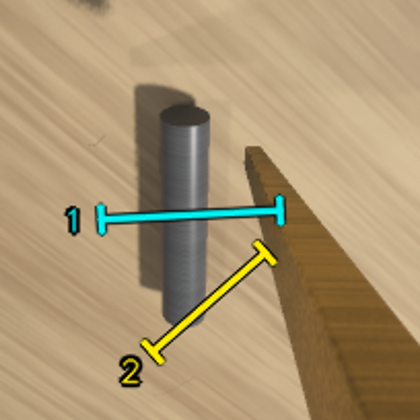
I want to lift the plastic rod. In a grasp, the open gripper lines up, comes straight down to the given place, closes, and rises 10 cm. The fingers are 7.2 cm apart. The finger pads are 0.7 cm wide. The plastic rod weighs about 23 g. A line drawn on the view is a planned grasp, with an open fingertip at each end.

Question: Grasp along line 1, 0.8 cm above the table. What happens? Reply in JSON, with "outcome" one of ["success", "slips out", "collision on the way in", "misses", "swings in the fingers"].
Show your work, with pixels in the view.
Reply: Open fingertips: [101, 219] and [280, 210]
Way in: clear.
The fingers overlap it by 1.1 cm from their tips.
Width at the pads: 1.8 cm
Once gripped, the pads press on it head-on.
Weight: about 23 g
Center of mass: [184, 220], 0.1 cm horizontally from the middle of where it's gripped
The pads can hold that.
Answer: {"outcome": "success"}
